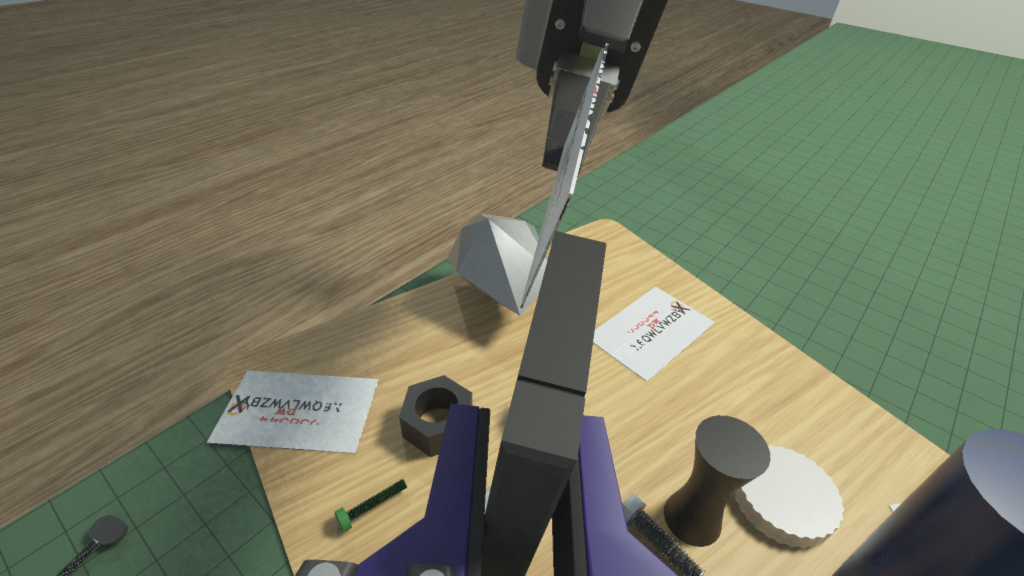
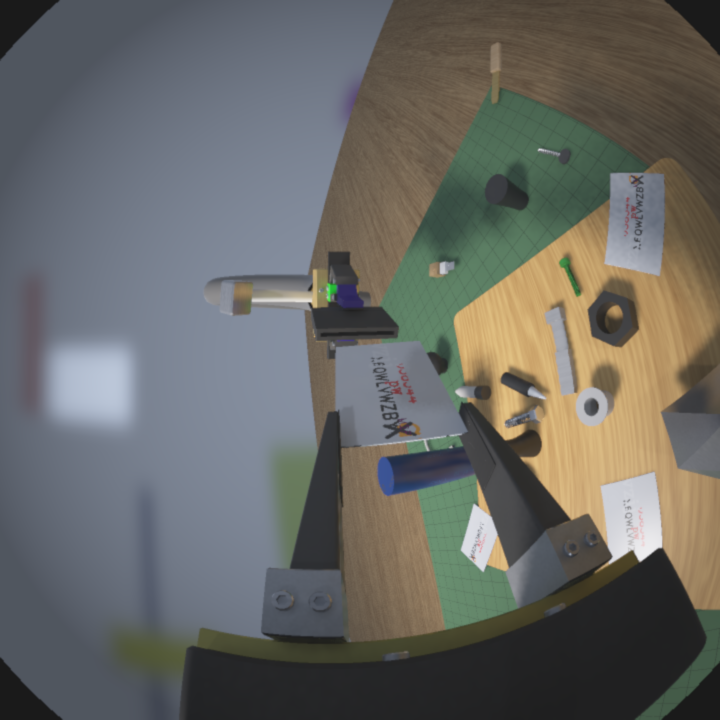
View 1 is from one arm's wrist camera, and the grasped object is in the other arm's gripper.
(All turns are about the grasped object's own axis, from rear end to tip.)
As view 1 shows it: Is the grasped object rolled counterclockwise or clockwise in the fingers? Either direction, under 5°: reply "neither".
neither

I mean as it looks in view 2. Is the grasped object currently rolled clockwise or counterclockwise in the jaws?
counterclockwise
